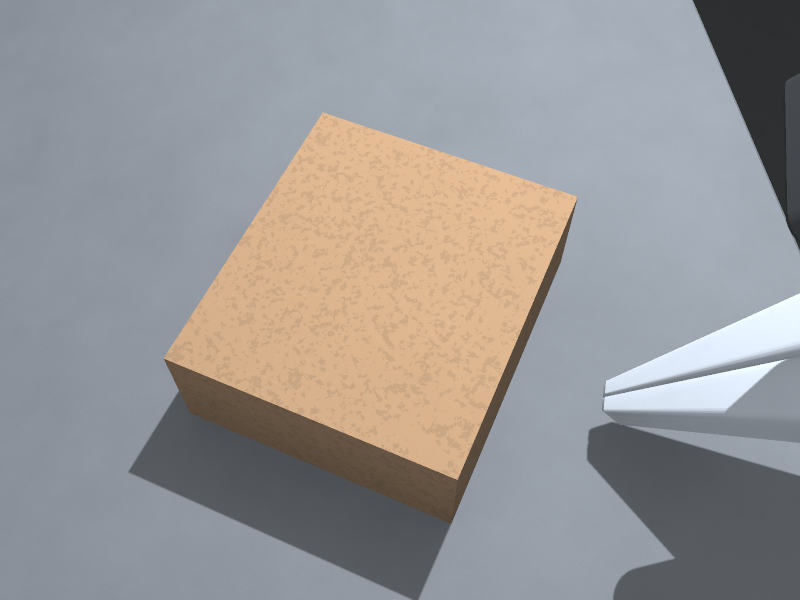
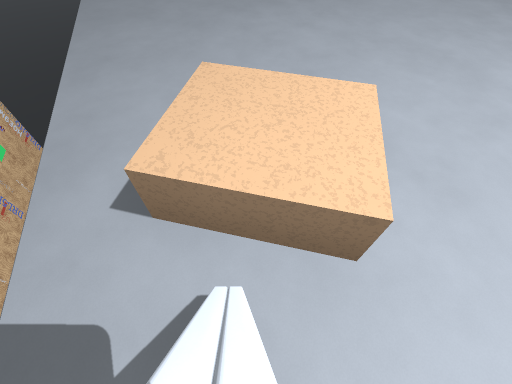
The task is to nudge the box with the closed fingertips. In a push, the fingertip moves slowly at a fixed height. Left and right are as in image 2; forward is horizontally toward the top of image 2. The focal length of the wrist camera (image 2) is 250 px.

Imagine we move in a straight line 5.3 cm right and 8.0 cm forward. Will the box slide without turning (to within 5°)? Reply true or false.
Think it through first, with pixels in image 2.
The push goes from [228, 296] to [316, 170].
In image 2, it goes mostly up.
The center of mass is at [269, 148]. Projected to the push's height, it's at [268, 156].
The push's line passes right of the center of mass.
Pushing up, right of the center of mass, turns it counterclockwise.
Answer: false
